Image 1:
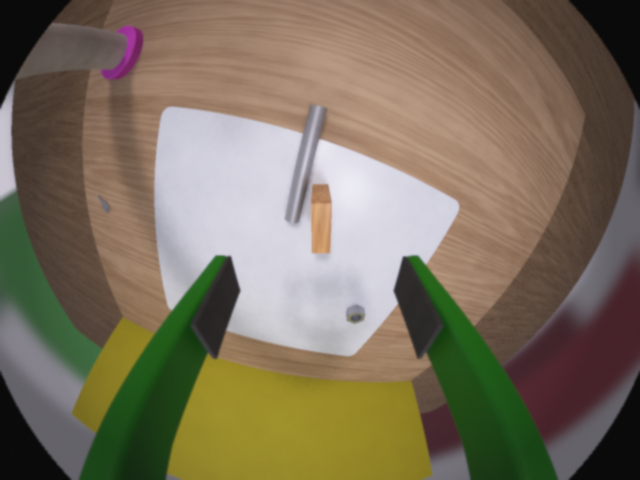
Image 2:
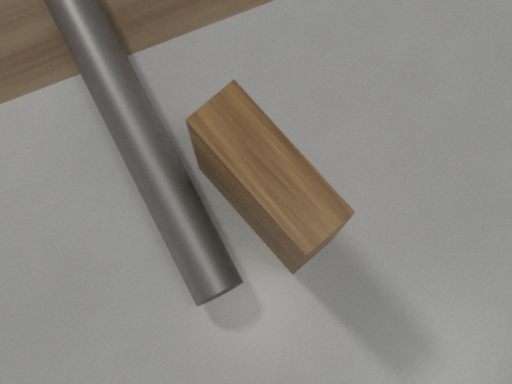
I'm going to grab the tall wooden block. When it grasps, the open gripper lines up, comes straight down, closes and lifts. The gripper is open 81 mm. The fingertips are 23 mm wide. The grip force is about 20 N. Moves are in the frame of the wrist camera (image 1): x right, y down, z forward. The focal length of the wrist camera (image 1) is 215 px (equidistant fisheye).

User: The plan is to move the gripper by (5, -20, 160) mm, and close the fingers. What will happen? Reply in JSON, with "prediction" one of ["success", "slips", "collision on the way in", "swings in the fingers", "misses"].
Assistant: {"prediction": "success"}

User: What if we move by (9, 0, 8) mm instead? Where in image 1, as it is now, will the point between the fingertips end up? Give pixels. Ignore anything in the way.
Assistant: (335, 272)

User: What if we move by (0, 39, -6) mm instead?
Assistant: (317, 354)

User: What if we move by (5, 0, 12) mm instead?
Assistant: (325, 271)

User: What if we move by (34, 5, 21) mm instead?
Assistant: (374, 277)
